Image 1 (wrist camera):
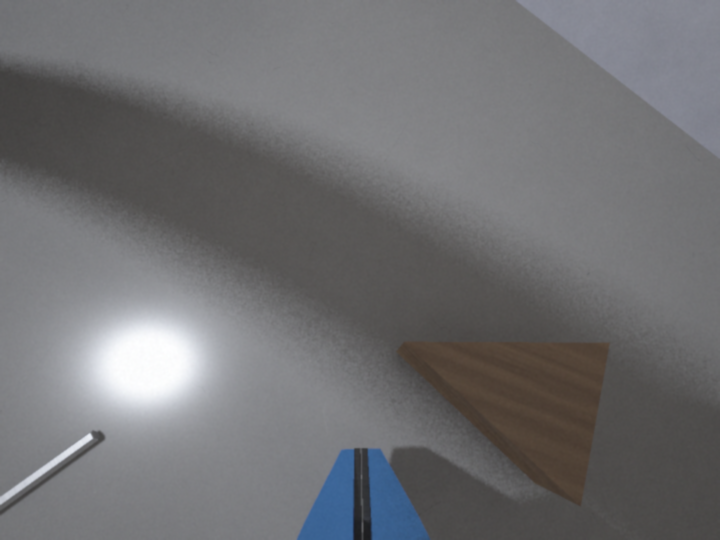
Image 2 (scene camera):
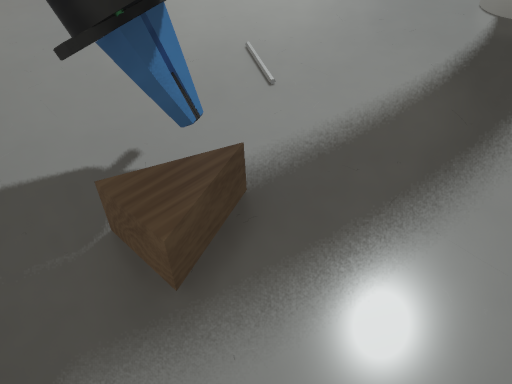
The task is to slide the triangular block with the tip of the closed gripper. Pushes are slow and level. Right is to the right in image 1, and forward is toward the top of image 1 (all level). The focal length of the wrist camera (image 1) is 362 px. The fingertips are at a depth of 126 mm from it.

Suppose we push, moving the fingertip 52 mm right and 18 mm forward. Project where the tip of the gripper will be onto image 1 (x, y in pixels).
(502, 404)

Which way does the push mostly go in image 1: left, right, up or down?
right

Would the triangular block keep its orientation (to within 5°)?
Yes

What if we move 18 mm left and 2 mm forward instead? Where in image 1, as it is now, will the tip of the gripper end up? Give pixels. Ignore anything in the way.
(308, 453)
